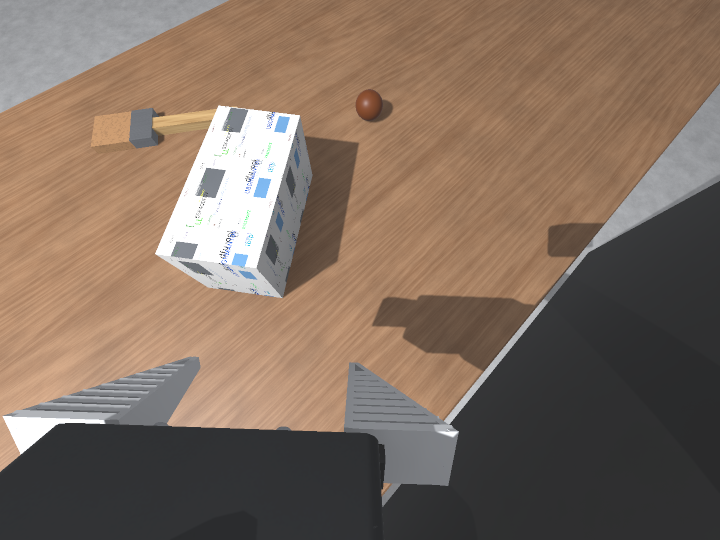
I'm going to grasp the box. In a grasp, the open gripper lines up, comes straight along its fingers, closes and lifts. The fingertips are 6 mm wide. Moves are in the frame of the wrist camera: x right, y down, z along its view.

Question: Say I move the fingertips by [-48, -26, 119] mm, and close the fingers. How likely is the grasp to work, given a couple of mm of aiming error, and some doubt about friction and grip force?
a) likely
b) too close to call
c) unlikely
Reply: c

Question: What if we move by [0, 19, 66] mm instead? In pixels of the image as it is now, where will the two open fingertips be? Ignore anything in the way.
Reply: [253, 359] and [352, 362]

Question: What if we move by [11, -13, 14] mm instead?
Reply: [236, 327] and [371, 332]
